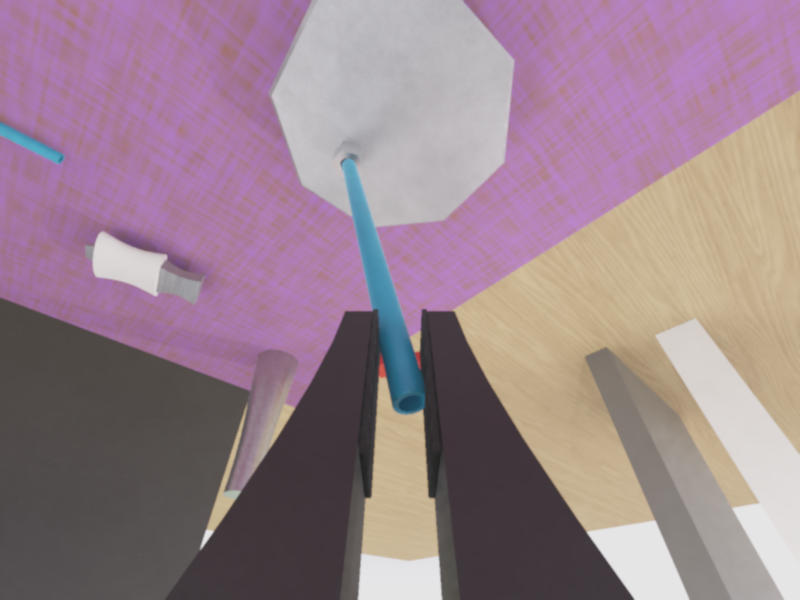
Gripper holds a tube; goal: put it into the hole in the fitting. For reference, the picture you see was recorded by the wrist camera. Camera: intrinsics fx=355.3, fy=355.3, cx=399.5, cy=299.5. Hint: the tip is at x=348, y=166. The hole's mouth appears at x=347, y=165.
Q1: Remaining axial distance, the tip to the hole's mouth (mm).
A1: 3.7 mm
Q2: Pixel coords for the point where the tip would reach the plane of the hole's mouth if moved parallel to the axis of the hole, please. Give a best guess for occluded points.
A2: x=349, y=162
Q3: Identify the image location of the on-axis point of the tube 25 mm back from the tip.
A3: x=353, y=185
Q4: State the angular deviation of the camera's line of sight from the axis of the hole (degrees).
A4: 27
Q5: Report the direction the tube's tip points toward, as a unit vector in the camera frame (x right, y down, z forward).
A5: [-0.19, -0.60, 0.78]
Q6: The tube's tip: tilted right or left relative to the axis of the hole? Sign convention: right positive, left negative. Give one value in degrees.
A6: -8
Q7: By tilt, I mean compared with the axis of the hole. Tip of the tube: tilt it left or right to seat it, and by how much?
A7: Right by 8°
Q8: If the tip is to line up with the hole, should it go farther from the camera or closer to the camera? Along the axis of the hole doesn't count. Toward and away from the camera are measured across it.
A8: Farther
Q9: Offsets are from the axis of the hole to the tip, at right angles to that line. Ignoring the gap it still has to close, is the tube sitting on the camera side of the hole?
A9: Yes
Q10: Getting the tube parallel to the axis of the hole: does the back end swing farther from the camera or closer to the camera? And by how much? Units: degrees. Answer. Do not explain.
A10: 12° farther
